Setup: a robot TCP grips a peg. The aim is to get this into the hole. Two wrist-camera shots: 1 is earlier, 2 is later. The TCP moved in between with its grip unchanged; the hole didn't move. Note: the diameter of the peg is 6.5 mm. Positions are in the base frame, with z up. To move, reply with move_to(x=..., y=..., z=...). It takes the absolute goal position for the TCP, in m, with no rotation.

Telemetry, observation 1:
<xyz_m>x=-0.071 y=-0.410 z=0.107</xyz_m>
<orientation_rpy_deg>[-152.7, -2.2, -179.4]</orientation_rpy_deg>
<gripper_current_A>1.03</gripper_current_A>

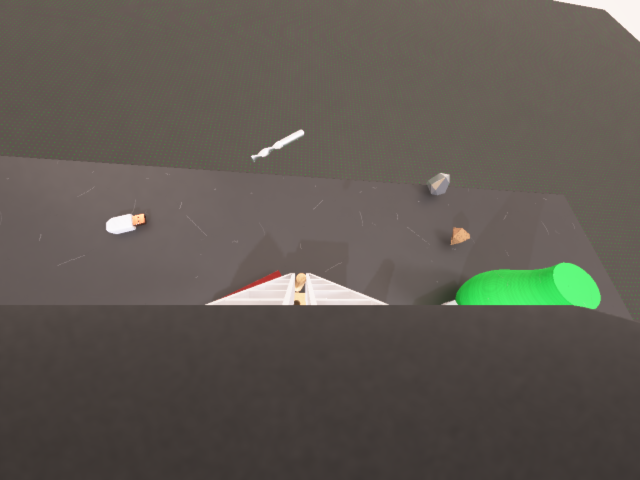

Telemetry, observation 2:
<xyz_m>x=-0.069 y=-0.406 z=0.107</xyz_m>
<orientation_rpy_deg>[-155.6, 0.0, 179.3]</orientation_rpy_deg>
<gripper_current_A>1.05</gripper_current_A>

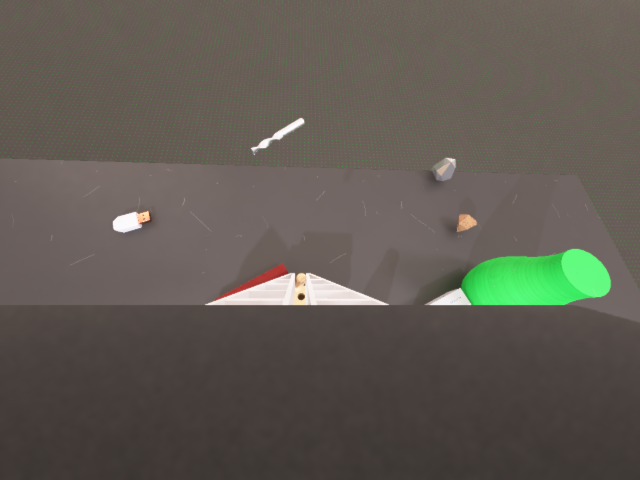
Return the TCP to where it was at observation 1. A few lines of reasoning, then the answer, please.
Now at x=-0.069 y=-0.406 z=0.107
Move by x=-0.002 y=-0.004 z=0.000
x: -0.069 - 0.002 = -0.071
y: -0.406 - 0.004 = -0.410
z: 0.107 + 0.000 = 0.107
So: move_to(x=-0.071, y=-0.410, z=0.107)
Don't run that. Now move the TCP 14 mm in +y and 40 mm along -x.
move_to(x=-0.109, y=-0.392, z=0.107)
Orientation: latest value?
[-155.6, 0.0, 179.3]
